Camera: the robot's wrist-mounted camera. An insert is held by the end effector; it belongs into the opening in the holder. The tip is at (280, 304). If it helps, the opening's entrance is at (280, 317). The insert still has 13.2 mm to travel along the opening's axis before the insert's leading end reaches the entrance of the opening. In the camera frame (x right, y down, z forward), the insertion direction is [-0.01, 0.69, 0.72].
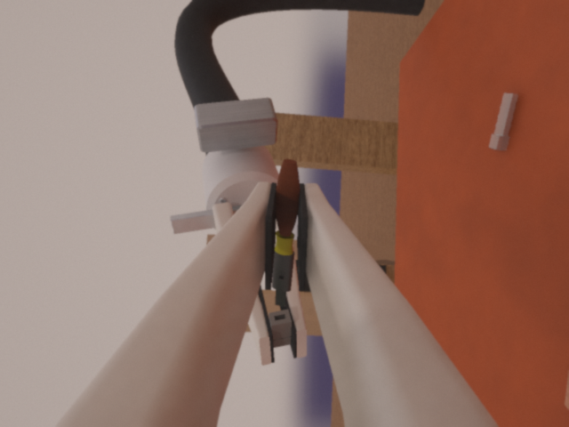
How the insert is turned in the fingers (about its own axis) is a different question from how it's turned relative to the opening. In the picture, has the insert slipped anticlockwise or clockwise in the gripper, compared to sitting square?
clockwise
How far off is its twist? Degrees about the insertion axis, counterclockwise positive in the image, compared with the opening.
-25
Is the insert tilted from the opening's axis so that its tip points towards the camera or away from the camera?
away
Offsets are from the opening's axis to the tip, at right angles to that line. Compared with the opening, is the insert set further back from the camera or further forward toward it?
Further forward
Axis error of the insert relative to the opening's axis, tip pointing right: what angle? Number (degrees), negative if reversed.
-2
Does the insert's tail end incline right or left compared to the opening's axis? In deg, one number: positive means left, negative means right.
-2
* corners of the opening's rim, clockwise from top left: (274, 316), (284, 313), (286, 318), (275, 320)
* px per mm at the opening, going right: 2.1
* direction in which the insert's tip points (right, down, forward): [-0.04, 0.67, 0.74]
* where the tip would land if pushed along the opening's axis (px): (280, 319)
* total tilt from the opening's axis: 3°
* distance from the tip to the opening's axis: 1.1 mm
